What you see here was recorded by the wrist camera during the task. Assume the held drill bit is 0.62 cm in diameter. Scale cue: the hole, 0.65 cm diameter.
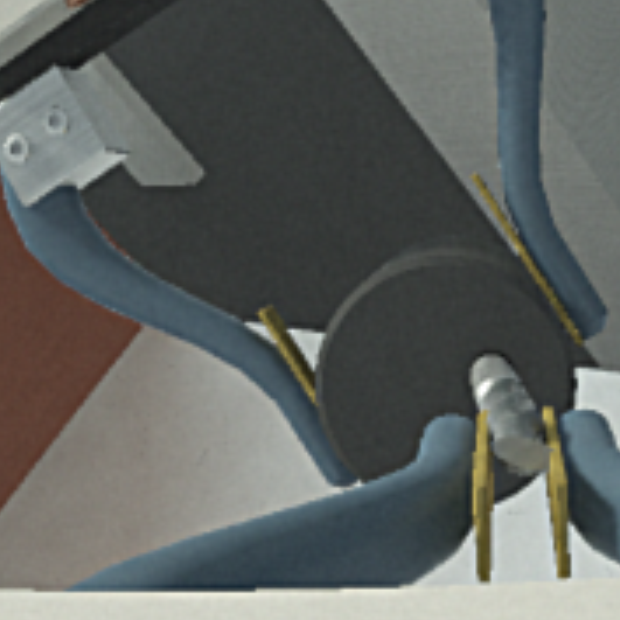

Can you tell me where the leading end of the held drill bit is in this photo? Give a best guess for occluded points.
[491, 375]
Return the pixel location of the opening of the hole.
[492, 373]
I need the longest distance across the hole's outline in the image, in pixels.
44
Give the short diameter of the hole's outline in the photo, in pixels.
43
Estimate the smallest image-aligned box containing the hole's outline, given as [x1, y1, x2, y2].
[470, 351, 514, 394]
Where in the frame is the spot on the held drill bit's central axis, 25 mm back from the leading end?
[499, 394]
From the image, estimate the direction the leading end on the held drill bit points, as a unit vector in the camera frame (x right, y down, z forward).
[-0.05, 0.00, 1.00]
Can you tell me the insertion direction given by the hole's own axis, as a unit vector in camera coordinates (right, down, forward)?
[0.00, -0.08, 1.00]
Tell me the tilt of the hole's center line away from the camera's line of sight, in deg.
9
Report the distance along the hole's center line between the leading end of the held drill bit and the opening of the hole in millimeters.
Can't tell exactly from nearly end-on: roughly 0 to 11 mm. A side view would help.
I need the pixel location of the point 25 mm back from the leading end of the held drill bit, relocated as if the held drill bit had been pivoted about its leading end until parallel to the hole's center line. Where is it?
[489, 408]
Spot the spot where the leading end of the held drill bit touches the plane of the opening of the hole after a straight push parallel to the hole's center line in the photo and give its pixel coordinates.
[491, 372]
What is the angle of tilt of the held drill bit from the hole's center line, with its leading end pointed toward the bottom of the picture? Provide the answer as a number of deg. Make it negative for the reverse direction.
4
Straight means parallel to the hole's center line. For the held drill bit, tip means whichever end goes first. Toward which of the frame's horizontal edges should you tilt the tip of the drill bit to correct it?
Toward the top edge
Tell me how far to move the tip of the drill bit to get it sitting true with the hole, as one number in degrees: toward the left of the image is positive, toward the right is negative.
-3°
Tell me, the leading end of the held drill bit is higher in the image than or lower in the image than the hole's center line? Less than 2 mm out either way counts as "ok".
ok
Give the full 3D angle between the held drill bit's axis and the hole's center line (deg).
5
